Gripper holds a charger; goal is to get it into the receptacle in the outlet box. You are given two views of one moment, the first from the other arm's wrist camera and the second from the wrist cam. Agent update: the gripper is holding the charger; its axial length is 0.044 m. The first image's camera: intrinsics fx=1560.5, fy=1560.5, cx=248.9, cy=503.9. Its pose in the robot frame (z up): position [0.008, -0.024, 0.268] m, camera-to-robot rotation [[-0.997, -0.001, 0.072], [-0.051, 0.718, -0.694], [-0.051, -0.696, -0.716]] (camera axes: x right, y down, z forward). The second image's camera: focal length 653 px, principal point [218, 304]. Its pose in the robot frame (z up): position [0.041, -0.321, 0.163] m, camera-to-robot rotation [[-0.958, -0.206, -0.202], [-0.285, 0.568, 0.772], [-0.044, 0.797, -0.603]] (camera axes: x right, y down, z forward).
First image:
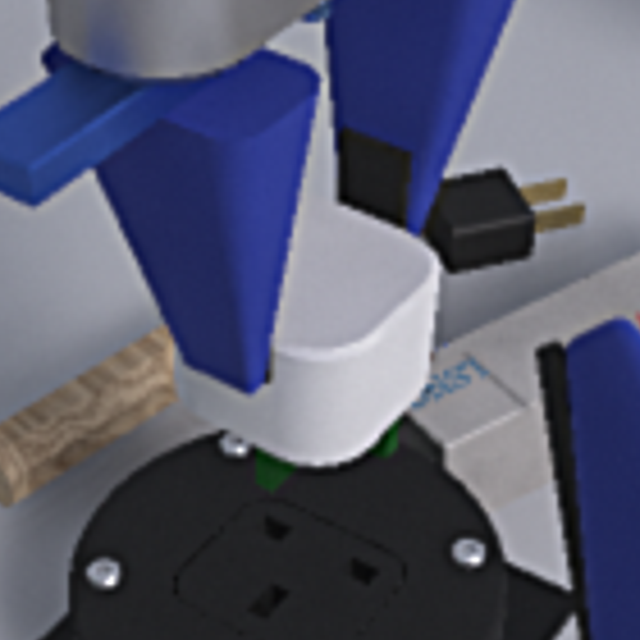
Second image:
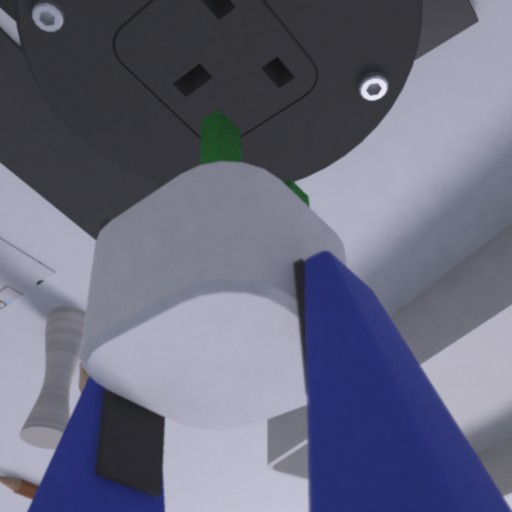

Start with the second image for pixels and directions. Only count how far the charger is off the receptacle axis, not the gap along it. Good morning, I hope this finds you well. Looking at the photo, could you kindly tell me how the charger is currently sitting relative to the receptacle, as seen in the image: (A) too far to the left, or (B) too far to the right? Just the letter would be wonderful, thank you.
B
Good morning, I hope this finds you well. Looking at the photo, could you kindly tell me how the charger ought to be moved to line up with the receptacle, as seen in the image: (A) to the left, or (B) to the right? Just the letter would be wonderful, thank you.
A
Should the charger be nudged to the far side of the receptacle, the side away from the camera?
No
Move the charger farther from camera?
No
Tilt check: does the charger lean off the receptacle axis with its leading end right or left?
Left
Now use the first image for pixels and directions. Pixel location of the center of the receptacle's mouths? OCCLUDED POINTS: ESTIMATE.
[289, 577]
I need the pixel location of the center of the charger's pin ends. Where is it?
[299, 453]
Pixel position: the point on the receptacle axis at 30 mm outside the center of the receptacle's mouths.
[284, 473]
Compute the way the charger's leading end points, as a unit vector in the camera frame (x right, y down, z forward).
[0.00, 0.69, 0.72]
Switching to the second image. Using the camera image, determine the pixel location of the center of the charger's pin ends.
[220, 182]
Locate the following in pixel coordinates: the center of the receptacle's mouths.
[216, 62]
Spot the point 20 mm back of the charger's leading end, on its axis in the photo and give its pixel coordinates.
[221, 259]
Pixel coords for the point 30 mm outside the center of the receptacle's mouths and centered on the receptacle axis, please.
[209, 147]
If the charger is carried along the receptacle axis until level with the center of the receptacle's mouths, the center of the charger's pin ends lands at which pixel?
[227, 73]
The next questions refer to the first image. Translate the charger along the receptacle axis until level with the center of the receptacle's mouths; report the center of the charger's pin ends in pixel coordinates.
[304, 585]
